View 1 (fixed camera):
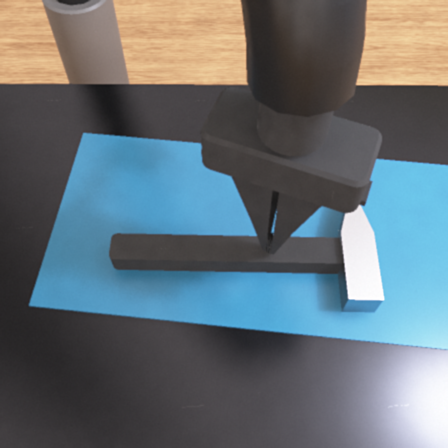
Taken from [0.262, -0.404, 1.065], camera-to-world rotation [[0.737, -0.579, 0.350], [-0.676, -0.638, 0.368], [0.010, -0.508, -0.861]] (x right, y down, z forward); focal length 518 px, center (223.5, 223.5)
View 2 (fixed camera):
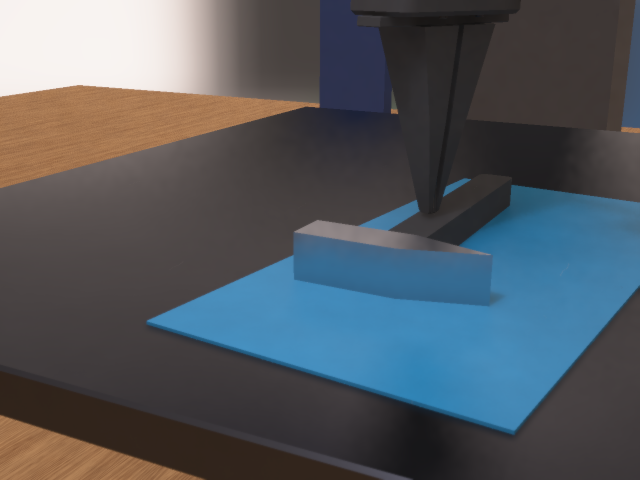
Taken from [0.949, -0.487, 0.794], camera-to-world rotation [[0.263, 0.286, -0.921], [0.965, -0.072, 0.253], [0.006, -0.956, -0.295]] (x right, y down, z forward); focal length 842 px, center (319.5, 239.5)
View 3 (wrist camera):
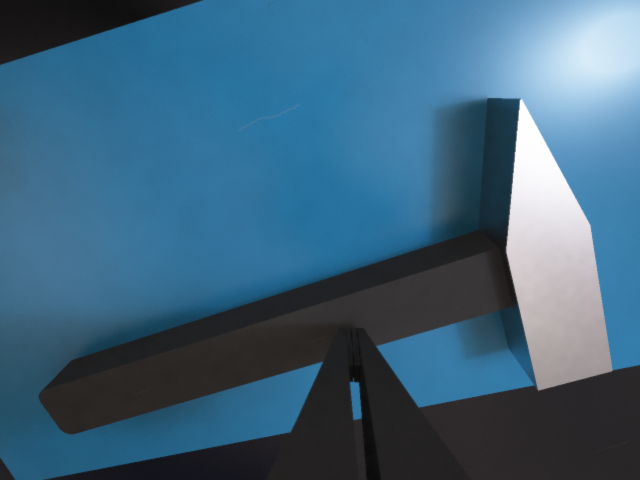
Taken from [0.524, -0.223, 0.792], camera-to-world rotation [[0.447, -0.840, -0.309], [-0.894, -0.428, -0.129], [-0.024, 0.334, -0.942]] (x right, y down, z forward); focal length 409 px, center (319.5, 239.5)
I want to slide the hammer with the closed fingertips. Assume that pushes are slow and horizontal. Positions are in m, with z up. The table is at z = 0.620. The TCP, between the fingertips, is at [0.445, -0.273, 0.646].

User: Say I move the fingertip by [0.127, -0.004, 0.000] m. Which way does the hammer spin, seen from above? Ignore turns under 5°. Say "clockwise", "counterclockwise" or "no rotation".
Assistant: no rotation

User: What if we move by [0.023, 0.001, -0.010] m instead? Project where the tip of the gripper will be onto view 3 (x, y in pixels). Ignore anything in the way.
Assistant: [373, 278]

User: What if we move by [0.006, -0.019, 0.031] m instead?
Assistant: [412, 392]

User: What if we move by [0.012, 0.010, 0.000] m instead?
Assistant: [342, 302]
